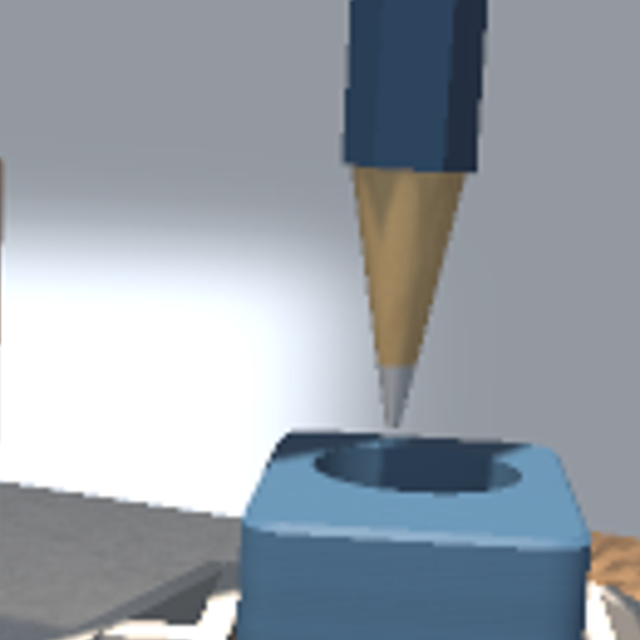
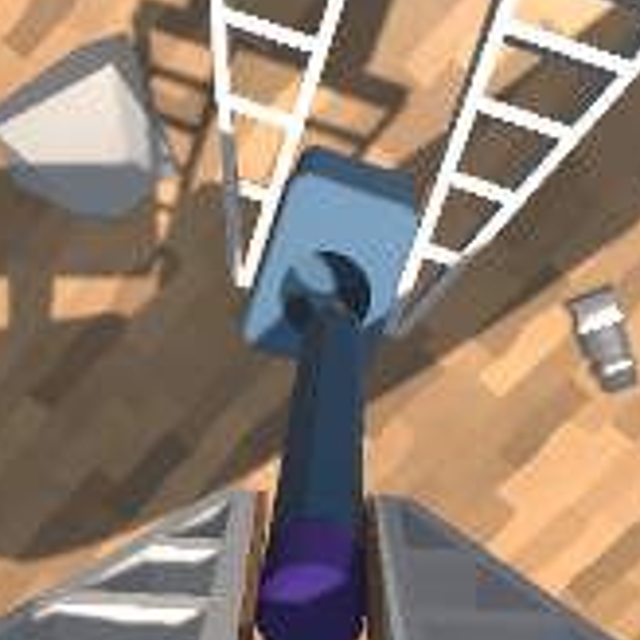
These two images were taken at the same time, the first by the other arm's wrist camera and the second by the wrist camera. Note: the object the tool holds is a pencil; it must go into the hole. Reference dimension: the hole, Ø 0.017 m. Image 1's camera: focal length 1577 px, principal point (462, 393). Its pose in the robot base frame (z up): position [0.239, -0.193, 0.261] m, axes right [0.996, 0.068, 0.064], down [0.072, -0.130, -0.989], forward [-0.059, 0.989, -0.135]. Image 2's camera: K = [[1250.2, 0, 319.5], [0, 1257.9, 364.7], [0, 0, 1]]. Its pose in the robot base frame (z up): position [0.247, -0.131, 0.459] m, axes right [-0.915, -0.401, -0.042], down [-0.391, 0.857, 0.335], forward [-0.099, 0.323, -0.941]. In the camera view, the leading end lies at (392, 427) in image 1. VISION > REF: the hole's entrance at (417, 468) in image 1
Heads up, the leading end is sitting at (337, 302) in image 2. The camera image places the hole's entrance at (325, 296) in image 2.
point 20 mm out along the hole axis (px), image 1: (433, 221)
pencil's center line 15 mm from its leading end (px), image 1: (404, 241)
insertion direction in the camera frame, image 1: [-0.07, 0.98, 0.17]
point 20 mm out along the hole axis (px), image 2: (321, 326)
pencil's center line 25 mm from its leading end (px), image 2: (333, 341)
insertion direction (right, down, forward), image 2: [0.03, -0.31, 0.95]
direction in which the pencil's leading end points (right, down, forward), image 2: [0.04, -0.30, 0.95]
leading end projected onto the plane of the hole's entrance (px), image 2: (337, 297)
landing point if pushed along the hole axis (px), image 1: (390, 468)
